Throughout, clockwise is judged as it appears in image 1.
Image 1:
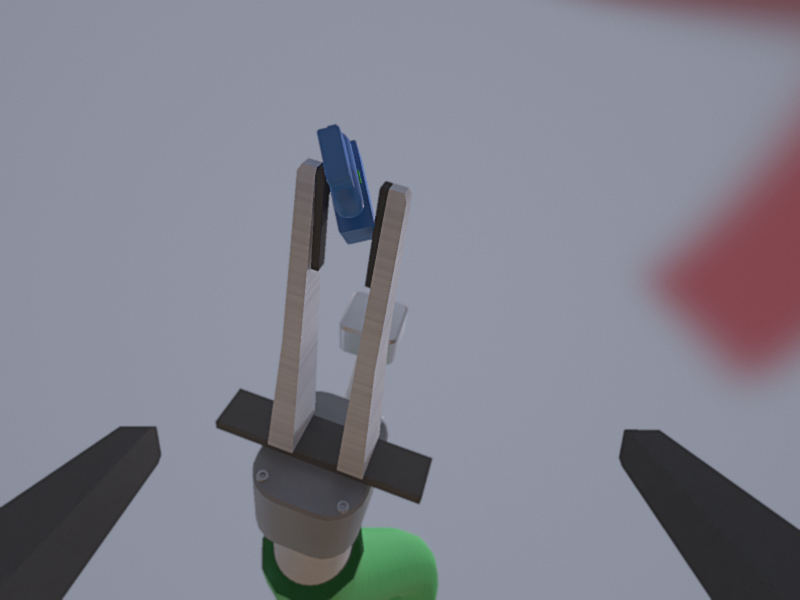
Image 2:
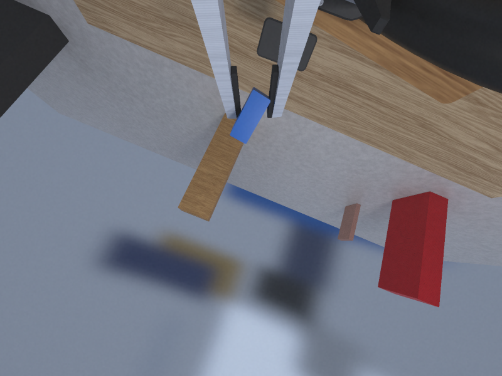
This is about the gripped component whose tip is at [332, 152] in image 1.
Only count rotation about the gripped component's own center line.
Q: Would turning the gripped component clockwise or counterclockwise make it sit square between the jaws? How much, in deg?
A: 31 deg clockwise

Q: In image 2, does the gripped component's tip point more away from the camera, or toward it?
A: away
